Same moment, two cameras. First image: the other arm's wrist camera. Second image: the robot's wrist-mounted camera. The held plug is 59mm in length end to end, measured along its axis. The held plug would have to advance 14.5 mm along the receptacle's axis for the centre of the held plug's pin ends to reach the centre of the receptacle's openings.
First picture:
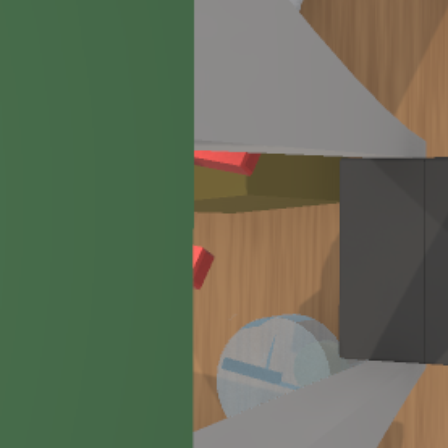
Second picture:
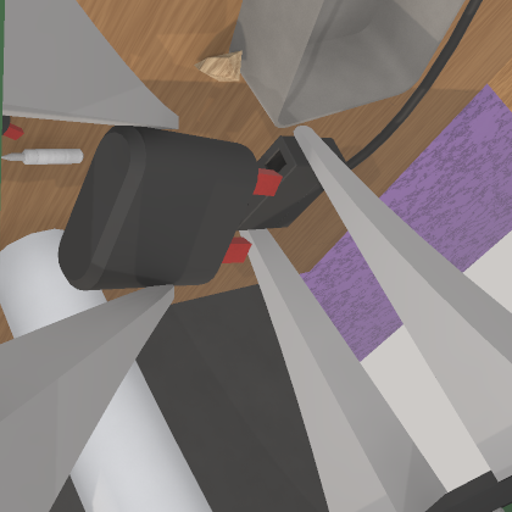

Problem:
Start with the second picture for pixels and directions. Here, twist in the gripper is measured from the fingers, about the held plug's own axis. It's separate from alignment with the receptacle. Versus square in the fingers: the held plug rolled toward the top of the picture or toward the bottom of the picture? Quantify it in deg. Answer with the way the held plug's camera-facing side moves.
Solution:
down, 25 degrees
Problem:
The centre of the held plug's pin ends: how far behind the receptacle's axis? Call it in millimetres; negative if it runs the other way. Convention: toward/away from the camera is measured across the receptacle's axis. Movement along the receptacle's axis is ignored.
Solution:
-17
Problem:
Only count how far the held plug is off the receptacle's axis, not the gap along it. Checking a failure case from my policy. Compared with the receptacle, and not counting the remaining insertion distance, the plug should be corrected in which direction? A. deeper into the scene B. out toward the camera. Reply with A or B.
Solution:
A
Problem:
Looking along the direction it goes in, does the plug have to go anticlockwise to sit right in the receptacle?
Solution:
No
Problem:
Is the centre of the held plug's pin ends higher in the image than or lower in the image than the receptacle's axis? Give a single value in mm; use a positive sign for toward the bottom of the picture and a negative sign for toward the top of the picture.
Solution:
10
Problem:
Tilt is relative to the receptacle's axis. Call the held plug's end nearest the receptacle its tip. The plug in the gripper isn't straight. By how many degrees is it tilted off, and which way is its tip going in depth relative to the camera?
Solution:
9°, tip away from the camera
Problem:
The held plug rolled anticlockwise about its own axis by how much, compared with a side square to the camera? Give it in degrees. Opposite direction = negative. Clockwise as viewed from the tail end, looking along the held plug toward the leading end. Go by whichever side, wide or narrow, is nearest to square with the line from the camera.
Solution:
-27
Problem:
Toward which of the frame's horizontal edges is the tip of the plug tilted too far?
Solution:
Toward the bottom edge
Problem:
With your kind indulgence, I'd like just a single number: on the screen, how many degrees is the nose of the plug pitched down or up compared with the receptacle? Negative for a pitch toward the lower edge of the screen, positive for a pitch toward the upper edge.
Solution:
-4°
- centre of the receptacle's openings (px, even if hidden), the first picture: (355, 255)
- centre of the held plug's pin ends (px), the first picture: (229, 211)
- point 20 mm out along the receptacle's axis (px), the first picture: (263, 253)
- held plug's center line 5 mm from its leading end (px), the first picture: (205, 206)
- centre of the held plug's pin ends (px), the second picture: (259, 216)
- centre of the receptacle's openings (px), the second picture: (256, 184)
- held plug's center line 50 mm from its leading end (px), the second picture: (124, 208)
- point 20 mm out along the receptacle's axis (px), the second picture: (206, 185)
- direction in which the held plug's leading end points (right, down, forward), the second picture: [0.61, 0.10, 0.79]
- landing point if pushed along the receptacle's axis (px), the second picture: (295, 215)
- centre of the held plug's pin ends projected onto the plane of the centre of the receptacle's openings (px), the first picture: (302, 212)
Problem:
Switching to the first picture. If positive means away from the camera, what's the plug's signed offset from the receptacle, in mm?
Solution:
-18 mm
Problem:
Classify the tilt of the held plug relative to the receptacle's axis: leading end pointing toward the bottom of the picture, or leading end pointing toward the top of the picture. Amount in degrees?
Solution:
down, 10 degrees
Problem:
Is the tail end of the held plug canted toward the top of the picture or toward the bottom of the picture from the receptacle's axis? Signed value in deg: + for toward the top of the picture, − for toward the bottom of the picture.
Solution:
10
